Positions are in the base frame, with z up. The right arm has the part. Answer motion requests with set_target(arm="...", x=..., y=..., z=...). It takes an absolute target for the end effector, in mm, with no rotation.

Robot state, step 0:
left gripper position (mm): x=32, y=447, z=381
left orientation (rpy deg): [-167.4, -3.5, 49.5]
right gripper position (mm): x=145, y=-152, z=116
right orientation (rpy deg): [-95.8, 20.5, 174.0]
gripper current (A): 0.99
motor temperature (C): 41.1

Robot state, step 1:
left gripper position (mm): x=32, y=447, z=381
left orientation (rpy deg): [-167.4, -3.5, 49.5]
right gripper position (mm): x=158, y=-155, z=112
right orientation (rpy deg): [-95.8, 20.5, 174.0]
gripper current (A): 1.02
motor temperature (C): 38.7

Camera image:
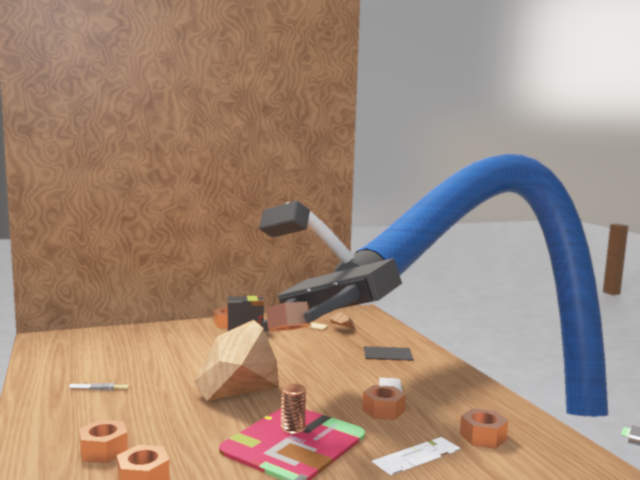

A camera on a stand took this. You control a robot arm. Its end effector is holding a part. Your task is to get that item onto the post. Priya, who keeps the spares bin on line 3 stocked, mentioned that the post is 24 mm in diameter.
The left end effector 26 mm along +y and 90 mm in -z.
set_target(arm="left", x=32, y=473, z=291)
